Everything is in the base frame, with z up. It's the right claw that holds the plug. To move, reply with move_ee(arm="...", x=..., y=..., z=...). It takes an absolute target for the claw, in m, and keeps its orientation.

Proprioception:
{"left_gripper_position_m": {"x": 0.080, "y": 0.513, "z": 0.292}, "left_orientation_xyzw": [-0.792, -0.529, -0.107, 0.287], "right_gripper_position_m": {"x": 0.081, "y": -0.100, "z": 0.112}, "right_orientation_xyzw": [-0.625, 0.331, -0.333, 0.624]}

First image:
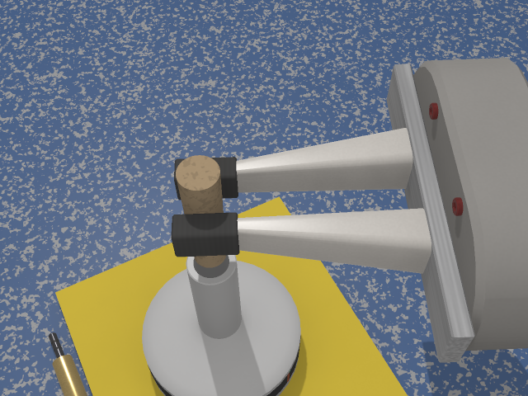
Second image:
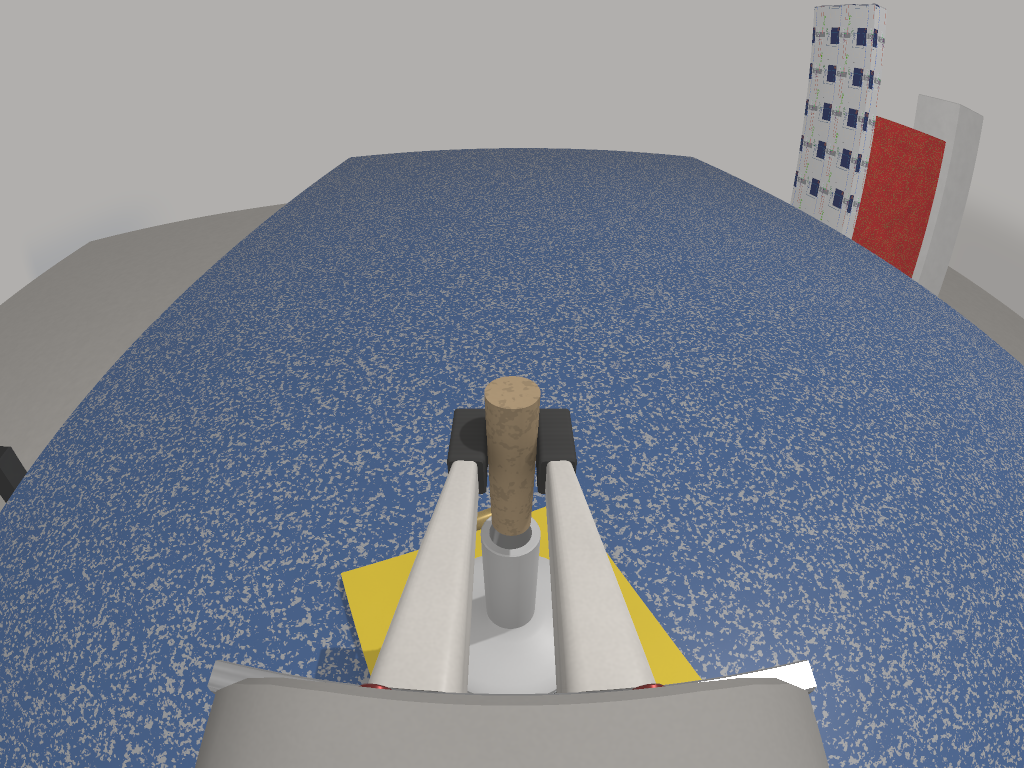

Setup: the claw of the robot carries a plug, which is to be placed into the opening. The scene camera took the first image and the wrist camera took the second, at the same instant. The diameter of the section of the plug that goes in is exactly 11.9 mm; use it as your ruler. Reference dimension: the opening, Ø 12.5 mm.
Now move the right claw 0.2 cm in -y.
move_ee(arm="right", x=0.081, y=-0.102, z=0.112)

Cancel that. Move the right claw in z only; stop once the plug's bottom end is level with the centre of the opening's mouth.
move_ee(arm="right", x=0.081, y=-0.100, z=0.106)
